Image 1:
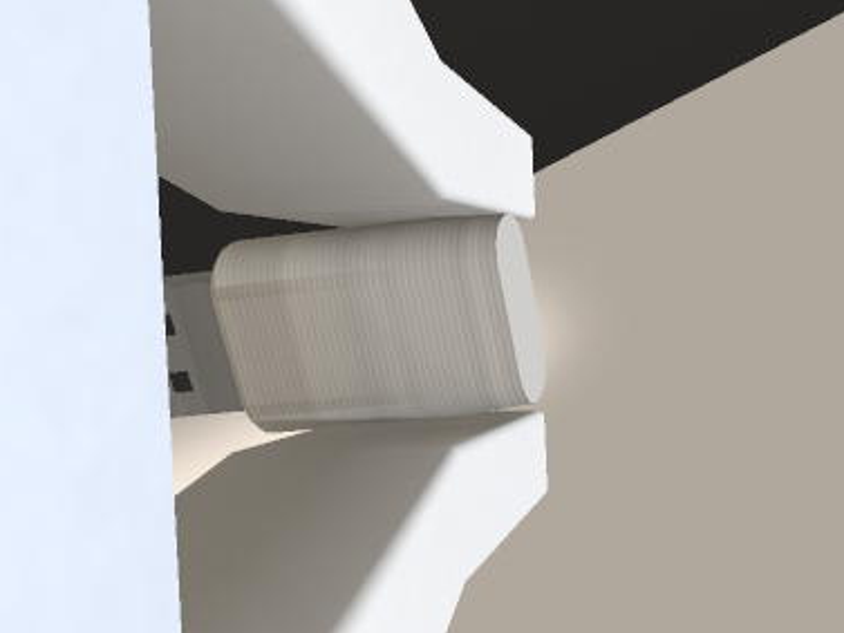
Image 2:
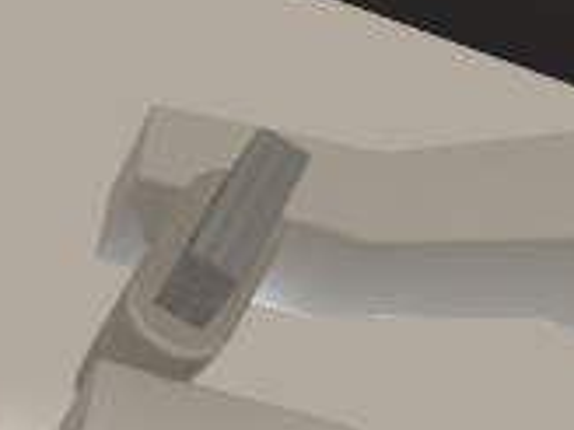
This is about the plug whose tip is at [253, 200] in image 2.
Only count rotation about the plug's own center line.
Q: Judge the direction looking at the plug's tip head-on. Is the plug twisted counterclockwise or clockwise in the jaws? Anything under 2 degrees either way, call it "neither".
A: clockwise
